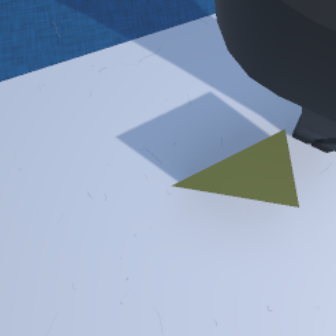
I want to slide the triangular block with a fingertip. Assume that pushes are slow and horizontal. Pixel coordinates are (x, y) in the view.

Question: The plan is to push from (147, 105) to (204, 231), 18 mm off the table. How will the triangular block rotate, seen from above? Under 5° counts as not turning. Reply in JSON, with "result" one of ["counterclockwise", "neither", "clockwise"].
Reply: {"result": "counterclockwise"}
